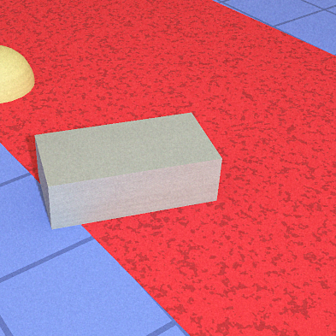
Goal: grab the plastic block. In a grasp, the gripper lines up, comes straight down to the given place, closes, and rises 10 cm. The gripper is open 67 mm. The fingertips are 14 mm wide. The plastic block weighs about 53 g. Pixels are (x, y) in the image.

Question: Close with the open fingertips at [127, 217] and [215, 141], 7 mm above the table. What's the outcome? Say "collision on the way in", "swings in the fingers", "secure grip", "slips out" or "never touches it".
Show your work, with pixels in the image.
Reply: Way in: clear.
The fingers overlap it by 16 mm from their tips.
They meet a corner or a slope.
That's too steep for friction to hold.
Answer: slips out
